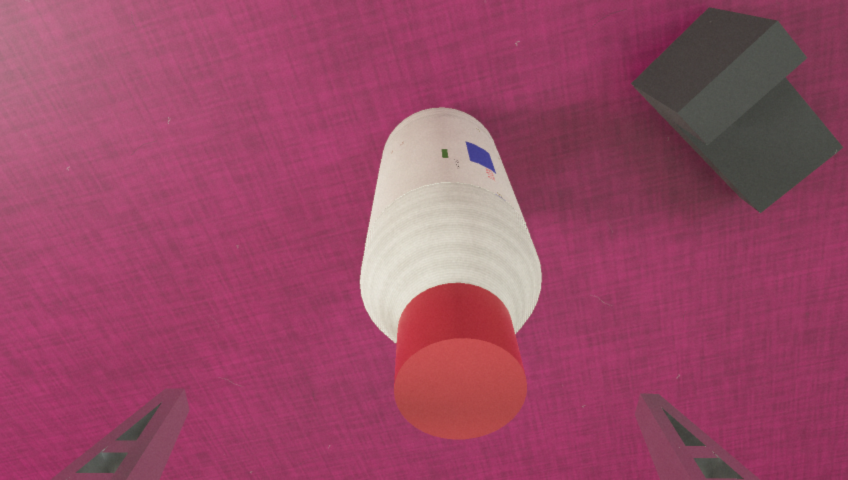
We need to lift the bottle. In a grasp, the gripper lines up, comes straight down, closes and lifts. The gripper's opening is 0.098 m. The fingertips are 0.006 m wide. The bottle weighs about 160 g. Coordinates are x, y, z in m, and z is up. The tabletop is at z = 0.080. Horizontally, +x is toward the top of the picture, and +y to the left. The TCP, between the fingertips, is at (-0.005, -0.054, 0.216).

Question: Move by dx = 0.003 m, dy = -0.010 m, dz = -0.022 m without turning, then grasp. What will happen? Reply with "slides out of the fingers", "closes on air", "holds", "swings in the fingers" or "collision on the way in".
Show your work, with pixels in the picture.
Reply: Open fingertips: (259, 324) and (649, 329)
Their height above the table: 0.114 m
Way in: clear.
The fingers overlap it by 0.025 m from their tips.
Width at the pads: 0.029 m
Once gripped, the pads press on it about 30° from head-on.
Weight: about 160 g
Center of mass: (445, 225), 0.001 m horizontally from the middle of where it's gripped
The pads can hold that.
Answer: holds

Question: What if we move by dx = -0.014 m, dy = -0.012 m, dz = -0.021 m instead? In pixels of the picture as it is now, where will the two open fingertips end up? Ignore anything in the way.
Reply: (271, 382) and (644, 386)

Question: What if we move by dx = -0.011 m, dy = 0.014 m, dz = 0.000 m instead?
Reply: (135, 436) and (568, 441)

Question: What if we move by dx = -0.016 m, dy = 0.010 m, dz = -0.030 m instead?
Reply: (202, 365) and (555, 369)
